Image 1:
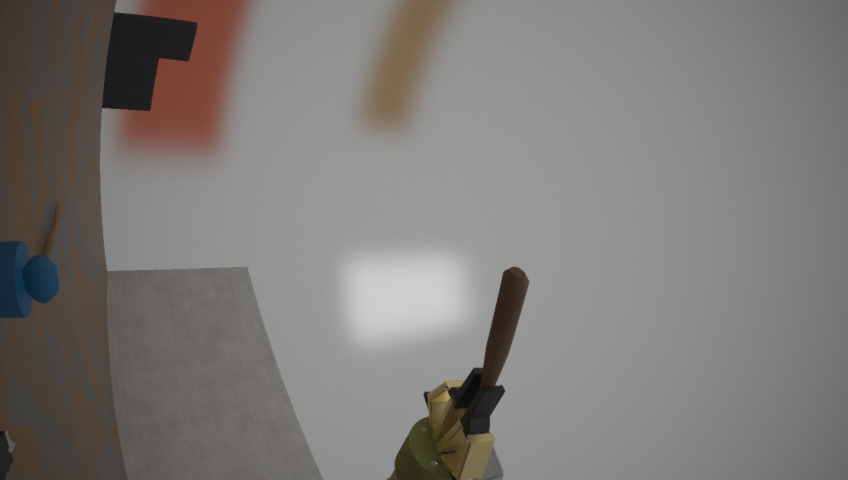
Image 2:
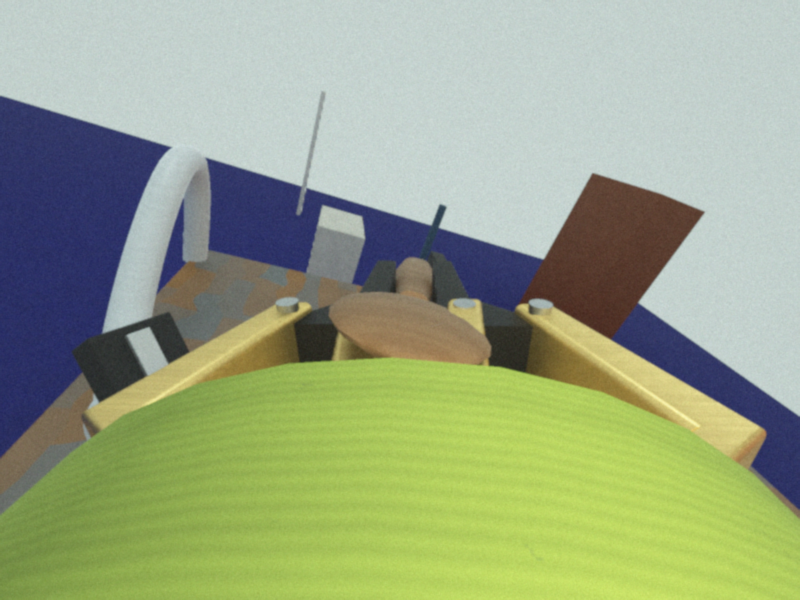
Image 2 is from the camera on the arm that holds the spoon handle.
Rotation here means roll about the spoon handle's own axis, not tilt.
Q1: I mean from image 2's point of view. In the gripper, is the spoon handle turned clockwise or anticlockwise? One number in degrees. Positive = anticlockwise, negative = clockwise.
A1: -14
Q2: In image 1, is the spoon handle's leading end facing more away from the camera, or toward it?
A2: Toward
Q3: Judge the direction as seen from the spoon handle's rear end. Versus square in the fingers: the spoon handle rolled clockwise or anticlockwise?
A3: Clockwise
